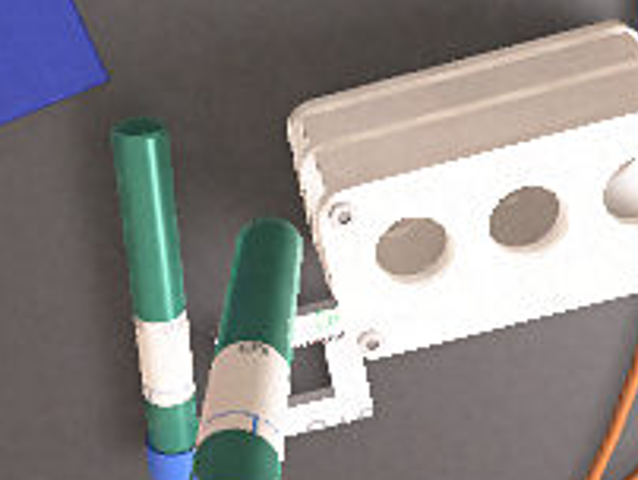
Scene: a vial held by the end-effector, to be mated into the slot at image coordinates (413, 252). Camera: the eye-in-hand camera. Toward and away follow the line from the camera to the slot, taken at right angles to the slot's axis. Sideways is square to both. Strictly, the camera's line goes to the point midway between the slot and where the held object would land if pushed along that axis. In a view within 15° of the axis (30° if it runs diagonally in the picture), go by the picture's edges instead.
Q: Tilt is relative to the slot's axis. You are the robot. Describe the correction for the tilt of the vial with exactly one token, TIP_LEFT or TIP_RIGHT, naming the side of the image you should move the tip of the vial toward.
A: TIP_LEFT

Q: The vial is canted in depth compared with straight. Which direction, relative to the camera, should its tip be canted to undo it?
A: Toward the camera

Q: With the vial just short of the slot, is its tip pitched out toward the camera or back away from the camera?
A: Back away from the camera

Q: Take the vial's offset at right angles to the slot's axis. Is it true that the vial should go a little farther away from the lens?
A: Yes

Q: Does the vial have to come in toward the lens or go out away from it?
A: out

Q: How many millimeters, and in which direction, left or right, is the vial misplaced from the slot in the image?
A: 28.4 mm, left
